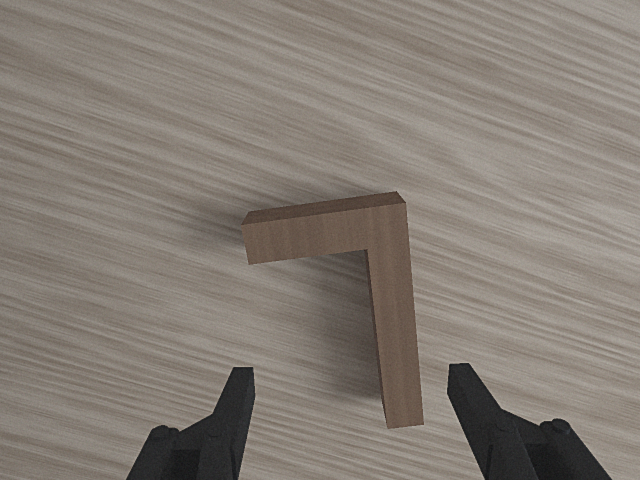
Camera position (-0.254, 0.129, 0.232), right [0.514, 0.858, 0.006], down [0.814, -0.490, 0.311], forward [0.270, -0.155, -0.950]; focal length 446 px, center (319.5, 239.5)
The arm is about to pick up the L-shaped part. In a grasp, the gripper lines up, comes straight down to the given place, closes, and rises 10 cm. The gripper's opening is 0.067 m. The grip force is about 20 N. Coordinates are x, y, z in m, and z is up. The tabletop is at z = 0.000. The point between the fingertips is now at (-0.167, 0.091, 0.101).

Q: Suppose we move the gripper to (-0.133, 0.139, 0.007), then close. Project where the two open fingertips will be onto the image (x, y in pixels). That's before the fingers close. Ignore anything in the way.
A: (385, 284) and (507, 282)

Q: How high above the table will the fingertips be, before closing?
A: 0.007 m

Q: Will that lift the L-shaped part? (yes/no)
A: no
